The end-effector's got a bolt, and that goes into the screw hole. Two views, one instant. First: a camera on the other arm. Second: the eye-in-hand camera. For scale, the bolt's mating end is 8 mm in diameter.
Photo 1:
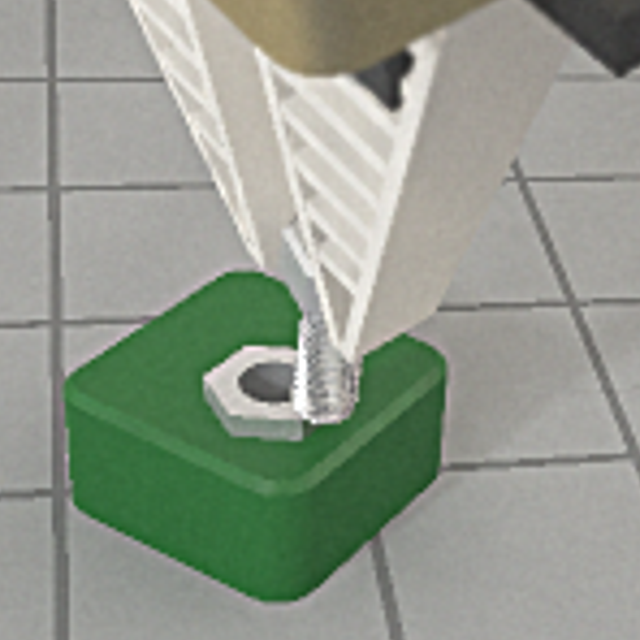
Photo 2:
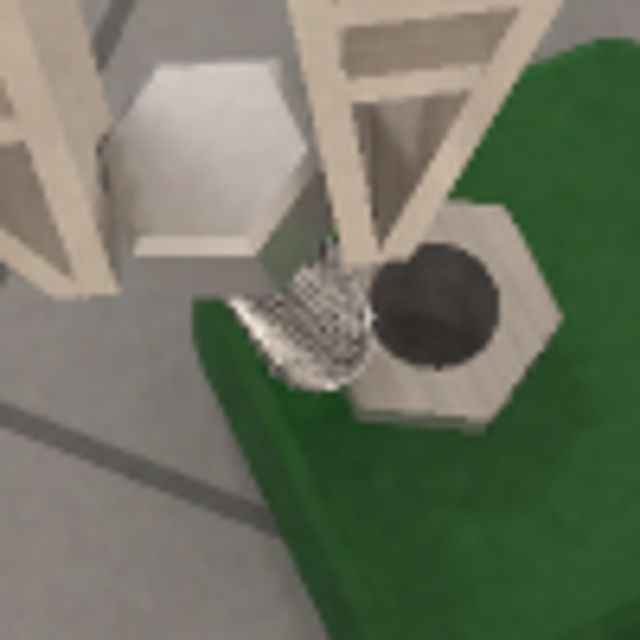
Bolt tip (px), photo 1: [323, 401]
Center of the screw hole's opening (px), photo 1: [274, 382]
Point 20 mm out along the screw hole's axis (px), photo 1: [275, 248]
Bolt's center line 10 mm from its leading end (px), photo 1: [330, 350]
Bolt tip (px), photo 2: [321, 339]
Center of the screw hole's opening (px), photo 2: [433, 305]
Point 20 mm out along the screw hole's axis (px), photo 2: [459, 205]
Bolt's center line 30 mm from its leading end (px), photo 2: [204, 152]
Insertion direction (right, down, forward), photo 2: [-0.09, 0.35, 0.93]
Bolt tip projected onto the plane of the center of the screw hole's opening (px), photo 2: [320, 344]
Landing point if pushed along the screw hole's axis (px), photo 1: [323, 408]
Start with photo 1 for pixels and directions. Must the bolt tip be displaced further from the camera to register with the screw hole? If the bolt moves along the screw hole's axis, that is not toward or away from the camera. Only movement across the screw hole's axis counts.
Yes
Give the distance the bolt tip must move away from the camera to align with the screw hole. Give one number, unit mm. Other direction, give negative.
5.4
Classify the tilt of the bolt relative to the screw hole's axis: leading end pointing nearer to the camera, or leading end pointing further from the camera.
Further
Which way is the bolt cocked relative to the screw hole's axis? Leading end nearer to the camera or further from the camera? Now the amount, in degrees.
Further, 16°
